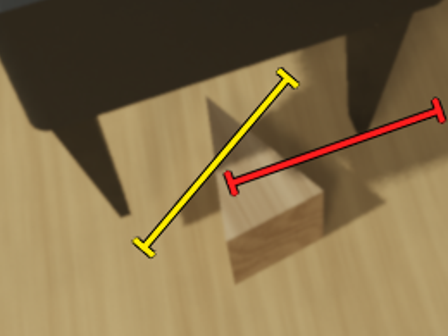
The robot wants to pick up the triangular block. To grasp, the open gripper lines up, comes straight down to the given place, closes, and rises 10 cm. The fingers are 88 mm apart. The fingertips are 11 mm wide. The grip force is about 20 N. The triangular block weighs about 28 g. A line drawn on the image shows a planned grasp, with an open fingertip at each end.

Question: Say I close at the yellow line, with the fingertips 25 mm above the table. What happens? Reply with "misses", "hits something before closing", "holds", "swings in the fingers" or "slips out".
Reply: holds
